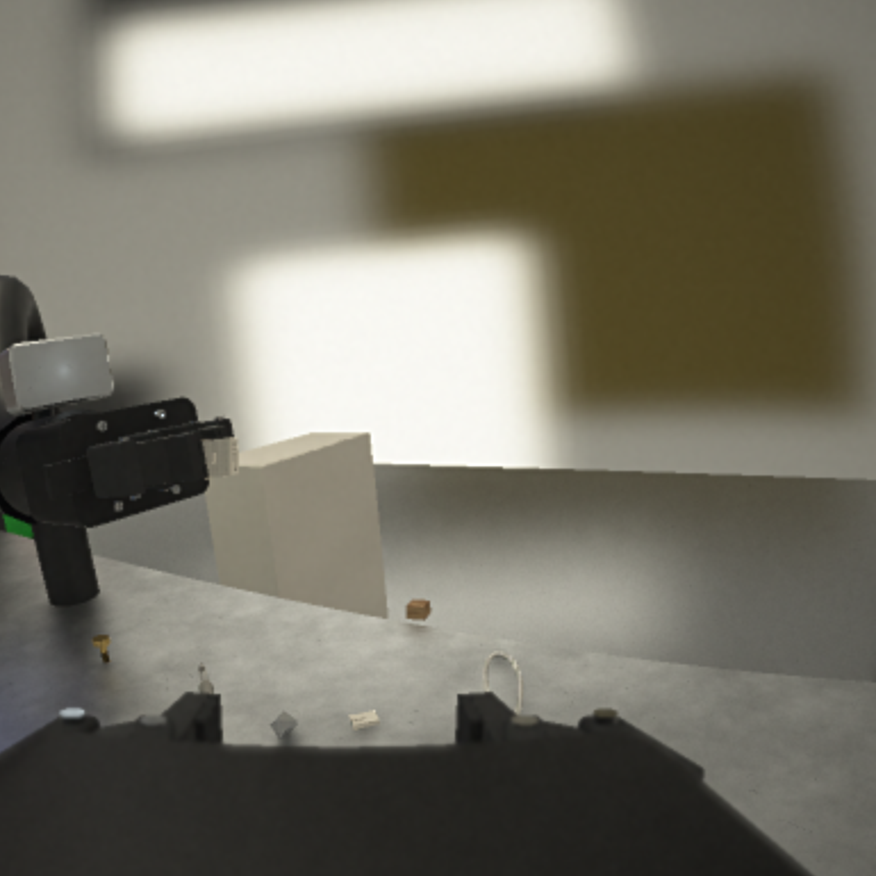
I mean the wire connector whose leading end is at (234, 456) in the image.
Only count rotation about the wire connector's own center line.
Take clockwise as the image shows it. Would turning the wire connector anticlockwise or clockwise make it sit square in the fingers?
anticlockwise

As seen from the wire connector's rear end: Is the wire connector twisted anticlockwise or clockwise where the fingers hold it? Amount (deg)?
anticlockwise, 12 deg

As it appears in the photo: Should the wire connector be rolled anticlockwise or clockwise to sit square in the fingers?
anticlockwise

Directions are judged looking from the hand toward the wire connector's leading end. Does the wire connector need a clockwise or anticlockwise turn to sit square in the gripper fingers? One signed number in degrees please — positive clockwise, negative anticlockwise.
12
